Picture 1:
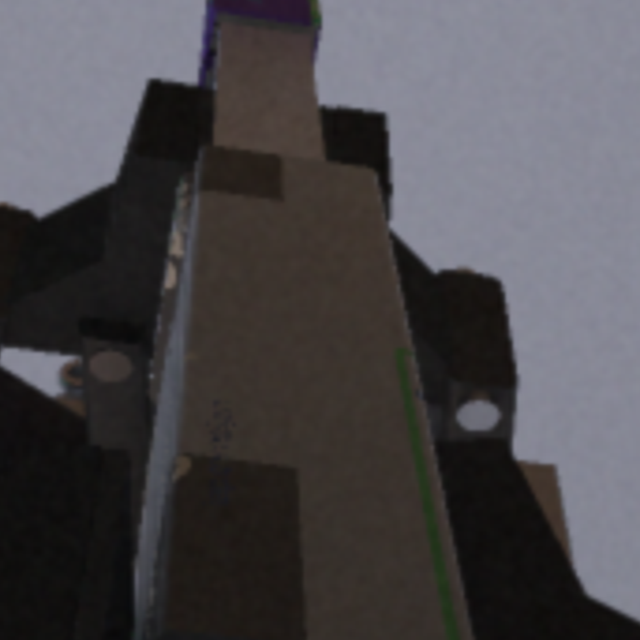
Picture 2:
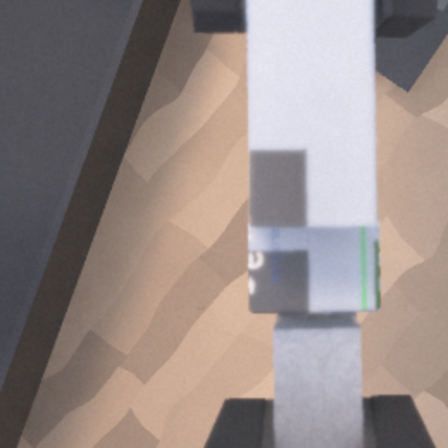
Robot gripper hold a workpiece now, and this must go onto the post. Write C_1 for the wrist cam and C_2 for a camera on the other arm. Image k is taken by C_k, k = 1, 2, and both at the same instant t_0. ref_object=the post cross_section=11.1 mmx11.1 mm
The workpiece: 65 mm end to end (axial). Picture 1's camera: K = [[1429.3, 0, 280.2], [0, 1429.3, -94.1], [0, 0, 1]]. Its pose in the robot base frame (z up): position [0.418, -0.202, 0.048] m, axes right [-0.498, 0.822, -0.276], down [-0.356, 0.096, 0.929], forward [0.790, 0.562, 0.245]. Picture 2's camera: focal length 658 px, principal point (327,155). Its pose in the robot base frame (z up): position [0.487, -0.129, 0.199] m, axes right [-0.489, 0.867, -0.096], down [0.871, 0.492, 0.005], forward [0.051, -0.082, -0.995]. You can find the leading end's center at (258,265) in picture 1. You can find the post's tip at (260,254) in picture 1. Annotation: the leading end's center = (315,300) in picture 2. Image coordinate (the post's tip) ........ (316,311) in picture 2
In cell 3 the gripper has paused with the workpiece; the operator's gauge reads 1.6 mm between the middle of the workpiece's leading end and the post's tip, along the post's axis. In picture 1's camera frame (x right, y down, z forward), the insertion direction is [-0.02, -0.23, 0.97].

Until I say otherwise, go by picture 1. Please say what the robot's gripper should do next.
It's lined up and straight, so slide it straight on.

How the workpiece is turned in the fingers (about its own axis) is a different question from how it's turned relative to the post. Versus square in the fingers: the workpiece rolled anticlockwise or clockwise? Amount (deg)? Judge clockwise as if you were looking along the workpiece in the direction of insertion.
clockwise, 9.7°

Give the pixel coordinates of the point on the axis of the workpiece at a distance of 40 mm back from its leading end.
(261,565)

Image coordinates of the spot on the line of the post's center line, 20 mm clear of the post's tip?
(262,374)

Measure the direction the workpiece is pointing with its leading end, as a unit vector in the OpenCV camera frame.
[-0.02, -0.23, 0.97]

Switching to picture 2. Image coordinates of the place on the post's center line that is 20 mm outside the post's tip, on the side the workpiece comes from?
(314,164)

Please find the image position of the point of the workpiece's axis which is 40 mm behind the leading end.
(310,6)

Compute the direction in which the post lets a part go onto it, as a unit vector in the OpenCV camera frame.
[0.02, 1.00, -0.03]

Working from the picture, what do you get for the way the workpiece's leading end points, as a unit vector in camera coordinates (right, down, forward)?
[0.02, 1.00, -0.03]

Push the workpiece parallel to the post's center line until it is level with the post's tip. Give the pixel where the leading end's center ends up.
(315,312)

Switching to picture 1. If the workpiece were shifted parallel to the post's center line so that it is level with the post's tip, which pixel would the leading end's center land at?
(258,256)
